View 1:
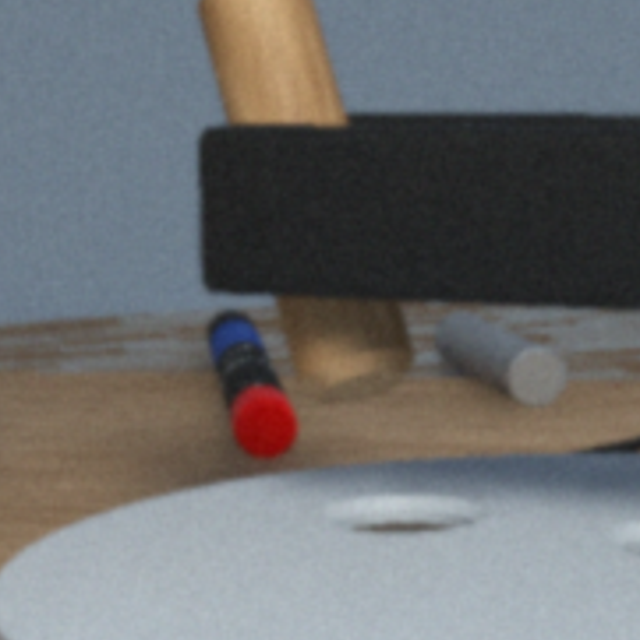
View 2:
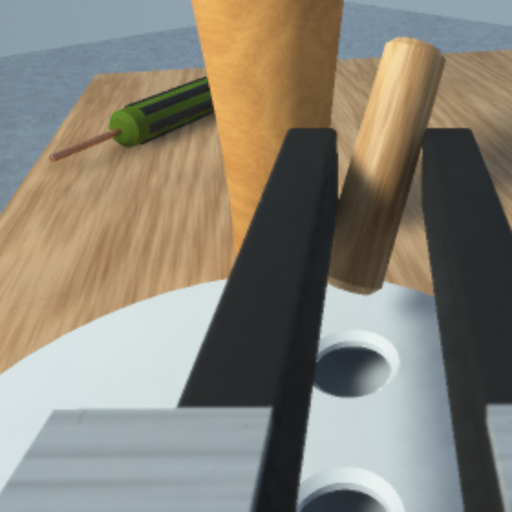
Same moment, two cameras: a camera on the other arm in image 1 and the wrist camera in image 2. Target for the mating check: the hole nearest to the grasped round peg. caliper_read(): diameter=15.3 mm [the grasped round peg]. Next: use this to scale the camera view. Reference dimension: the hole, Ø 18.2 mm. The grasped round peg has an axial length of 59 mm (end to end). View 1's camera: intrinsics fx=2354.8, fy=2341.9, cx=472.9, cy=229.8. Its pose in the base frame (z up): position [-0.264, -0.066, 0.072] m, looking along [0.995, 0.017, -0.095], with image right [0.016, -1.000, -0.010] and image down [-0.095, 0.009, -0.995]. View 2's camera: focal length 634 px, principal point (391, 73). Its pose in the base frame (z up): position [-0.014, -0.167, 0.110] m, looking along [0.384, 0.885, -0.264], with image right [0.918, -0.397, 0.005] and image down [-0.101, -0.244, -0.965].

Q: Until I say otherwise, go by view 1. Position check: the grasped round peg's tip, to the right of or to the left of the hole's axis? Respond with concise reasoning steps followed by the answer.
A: Bottom at (361, 387), hole at (402, 513)
Gap along the axis ≈ 15.9 mm
Pushed straight in, it lands at (363, 511)
Its miss has a component of 39.7 px left
Scale that way ≈ 7.94 px/mm
Offset = 39.7 / 7.94 = 5.0 mm
Answer: Left
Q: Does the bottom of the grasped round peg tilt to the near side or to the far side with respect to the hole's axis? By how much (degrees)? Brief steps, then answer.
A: If it were straight, the grasped round peg would be seen about 81° from end-on
It's seen about 107° from end-on
Its top leans 107 - 81 = 26° to the far side, so its bottom points to the near side
Answer: 26 degrees to the near side
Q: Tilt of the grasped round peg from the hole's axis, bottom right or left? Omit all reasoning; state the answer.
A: Right
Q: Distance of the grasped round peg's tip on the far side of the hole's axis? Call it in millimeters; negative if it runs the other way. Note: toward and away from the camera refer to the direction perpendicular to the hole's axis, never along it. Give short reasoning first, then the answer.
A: View 1: bottom at (361, 387), hole at (402, 513)
View 2: bottom at (347, 286), hole at (351, 361)
Let g be the gap along the axis, d the offset away from view 1's camera, and s the offset to the right in view 1
s ≈ -5.0 mm
In view 1 it looks 15.8 mm out along the axis: 0.98 g + 0.21 d = 15.8
In view 2 it looks -0.7 mm across the axis (right is positive): 0.92 d + 0.38 s = -0.7
Solving: g = 15.8 mm, d = 1.3 mm
Answer: 1.3
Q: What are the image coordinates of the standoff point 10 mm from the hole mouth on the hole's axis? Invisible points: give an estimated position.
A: (401, 435)
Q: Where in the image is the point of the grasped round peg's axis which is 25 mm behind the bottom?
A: (311, 210)
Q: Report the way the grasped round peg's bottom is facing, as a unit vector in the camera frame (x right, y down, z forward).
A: [0.27, 0.90, -0.34]
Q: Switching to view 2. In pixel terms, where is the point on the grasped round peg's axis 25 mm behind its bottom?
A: (378, 180)
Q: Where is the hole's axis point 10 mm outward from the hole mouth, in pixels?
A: (350, 323)
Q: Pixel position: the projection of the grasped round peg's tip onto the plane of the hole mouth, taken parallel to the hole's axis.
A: (348, 346)
